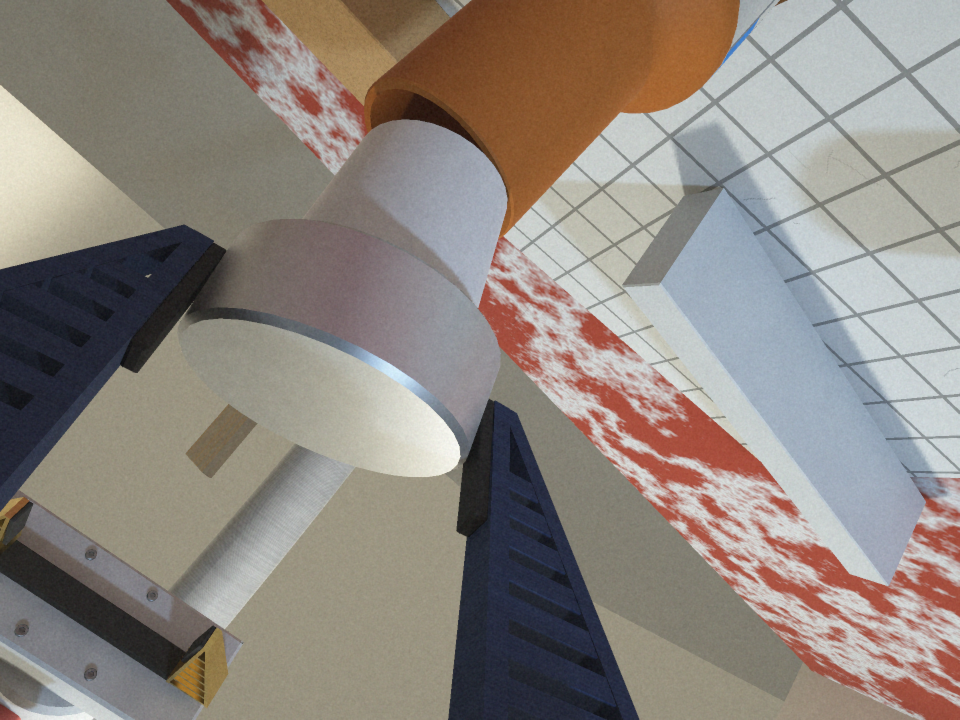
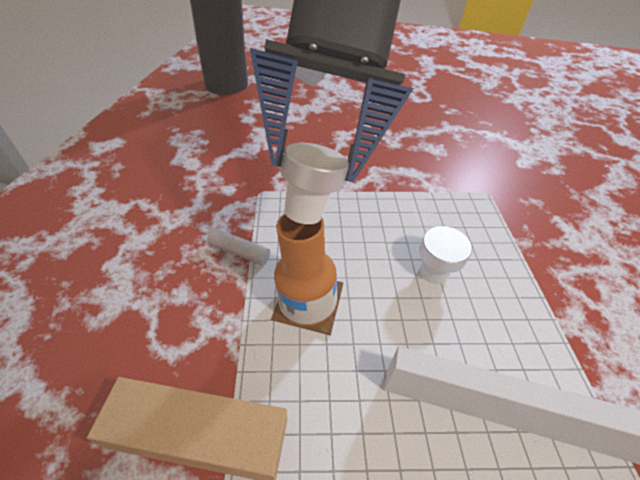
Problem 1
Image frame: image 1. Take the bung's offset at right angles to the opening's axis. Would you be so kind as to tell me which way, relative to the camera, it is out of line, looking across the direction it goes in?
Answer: Toward the camera
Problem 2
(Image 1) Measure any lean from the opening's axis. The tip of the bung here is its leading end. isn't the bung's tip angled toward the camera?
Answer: no
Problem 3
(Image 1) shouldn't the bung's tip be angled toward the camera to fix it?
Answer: yes
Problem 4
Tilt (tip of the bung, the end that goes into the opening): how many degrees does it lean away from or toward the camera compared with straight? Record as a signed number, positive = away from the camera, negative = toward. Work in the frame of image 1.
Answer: 14.1°
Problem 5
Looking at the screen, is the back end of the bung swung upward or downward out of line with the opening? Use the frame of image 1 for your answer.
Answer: downward
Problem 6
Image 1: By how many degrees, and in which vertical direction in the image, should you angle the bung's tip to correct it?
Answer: 14.8° down
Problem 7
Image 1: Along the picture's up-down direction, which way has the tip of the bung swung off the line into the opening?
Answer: Upward
